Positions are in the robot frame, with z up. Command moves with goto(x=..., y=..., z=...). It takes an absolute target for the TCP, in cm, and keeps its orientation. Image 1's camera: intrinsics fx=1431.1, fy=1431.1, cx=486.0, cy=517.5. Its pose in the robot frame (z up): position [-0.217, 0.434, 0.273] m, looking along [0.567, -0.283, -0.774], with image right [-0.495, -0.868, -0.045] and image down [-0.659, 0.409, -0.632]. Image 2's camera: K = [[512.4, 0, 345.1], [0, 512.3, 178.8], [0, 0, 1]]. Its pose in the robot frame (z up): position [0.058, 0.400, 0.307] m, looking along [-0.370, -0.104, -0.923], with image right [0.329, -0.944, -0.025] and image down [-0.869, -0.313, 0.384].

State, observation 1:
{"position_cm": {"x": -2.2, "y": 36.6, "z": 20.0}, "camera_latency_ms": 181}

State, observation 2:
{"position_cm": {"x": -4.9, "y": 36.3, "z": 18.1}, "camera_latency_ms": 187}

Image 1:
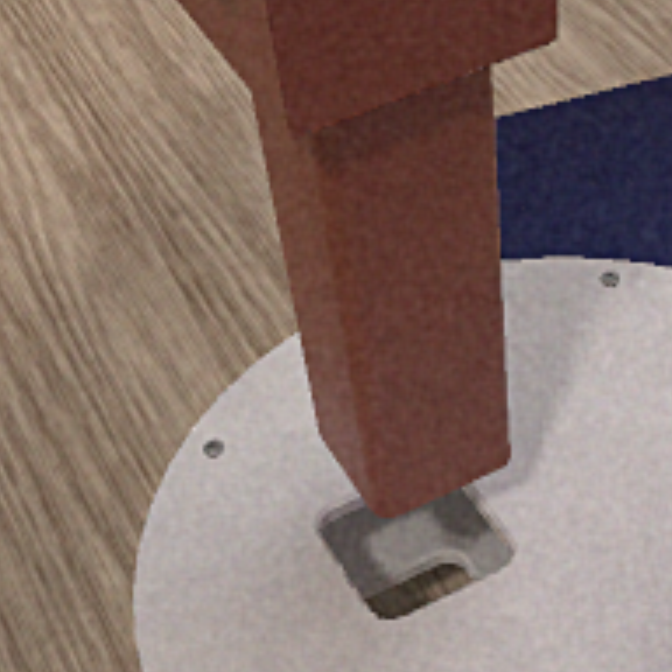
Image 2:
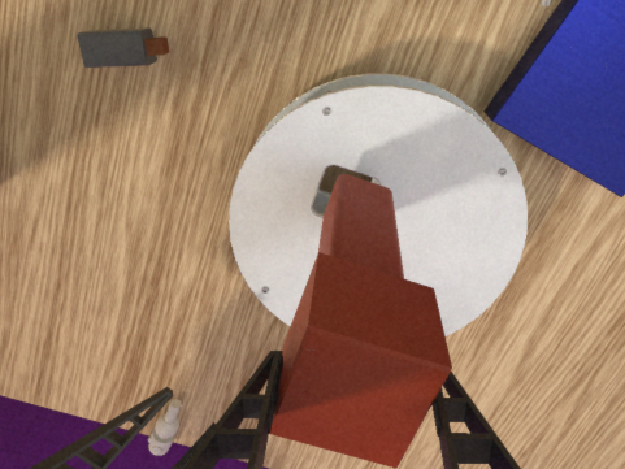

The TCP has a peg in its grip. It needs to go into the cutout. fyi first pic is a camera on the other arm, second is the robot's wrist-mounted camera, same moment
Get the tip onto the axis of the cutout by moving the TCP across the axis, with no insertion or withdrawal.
goto(x=-5.5, y=36.8, z=18.1)

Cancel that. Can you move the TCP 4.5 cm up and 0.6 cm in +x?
goto(x=-4.3, y=36.3, z=22.6)

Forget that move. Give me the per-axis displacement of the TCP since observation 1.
{"x": -2.7, "y": -0.3, "z": -1.9}
